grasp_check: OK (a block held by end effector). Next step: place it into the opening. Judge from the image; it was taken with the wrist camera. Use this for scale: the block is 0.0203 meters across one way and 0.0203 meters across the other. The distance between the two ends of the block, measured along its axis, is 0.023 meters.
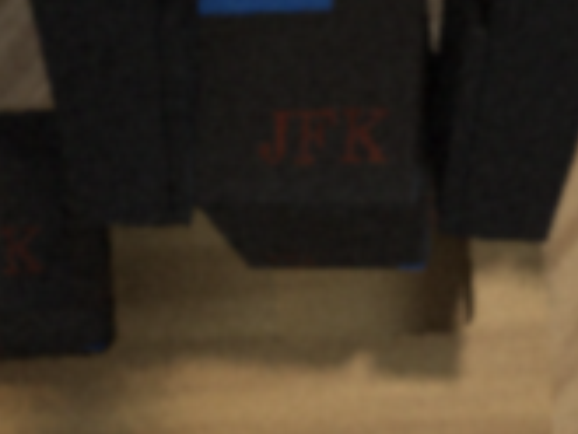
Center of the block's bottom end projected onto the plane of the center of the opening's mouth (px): (336,207)
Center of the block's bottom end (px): (339,175)
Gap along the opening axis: 11 mm
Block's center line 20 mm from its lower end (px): (311,104)
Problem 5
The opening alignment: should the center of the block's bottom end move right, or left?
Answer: Right
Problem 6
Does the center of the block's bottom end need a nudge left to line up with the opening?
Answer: No
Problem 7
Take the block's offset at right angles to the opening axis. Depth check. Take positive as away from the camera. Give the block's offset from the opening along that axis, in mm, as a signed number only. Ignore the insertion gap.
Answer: +3
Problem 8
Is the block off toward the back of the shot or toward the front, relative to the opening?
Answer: Toward the back
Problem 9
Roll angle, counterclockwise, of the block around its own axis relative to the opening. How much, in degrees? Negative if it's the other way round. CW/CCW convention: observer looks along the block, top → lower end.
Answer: -6
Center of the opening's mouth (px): (372,239)
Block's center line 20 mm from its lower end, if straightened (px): (346,101)
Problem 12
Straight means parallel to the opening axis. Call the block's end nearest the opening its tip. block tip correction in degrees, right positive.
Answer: -9
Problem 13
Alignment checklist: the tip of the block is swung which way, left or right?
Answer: right
